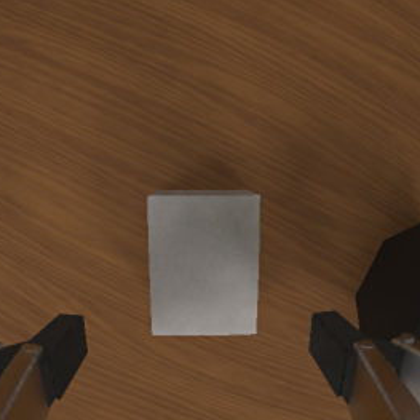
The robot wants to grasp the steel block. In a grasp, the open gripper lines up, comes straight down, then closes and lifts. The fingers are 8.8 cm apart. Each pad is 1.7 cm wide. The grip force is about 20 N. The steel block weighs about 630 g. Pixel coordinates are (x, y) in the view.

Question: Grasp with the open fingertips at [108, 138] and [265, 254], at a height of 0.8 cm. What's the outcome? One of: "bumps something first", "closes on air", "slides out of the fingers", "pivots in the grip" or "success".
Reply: slides out of the fingers
